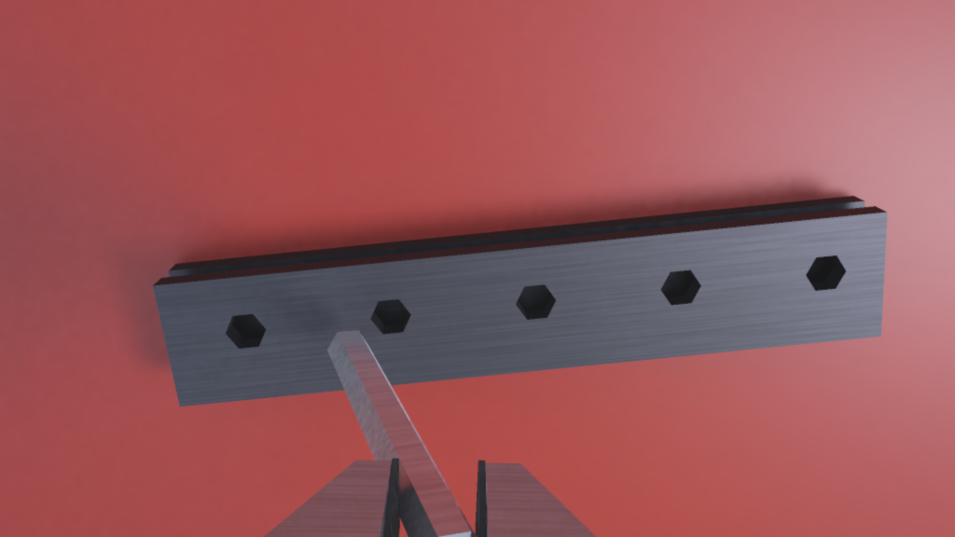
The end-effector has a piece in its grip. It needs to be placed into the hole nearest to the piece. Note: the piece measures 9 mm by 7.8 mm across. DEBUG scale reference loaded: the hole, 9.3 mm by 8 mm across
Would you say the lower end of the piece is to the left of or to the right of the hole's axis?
Left
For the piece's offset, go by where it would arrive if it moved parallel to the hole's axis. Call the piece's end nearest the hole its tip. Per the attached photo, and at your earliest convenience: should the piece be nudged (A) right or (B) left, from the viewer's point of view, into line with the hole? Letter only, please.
A
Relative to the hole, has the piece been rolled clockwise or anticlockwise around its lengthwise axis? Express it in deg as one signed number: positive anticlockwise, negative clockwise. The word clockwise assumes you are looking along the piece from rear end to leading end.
-7
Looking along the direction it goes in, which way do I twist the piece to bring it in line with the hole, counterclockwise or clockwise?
Twist it 7° counterclockwise.
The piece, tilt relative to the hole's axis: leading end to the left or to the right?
Left
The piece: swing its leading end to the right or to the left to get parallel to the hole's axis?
Right
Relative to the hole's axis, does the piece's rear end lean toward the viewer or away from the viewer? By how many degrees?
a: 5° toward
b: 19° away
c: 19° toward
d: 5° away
a
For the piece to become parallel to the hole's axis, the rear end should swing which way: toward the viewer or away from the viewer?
Away
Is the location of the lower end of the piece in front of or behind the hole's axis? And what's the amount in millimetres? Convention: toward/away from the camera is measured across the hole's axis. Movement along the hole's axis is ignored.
5.1 mm behind
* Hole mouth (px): [390, 316]
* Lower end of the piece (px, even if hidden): [347, 347]
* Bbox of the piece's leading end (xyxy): [330, 332, 364, 362]
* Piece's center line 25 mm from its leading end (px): [371, 394]
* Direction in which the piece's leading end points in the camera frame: [-0.32, -0.27, 0.91]
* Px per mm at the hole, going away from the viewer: 4.1
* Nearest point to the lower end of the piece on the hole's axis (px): [387, 334]
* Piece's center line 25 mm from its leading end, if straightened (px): [332, 399]
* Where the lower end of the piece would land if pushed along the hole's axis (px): [353, 329]
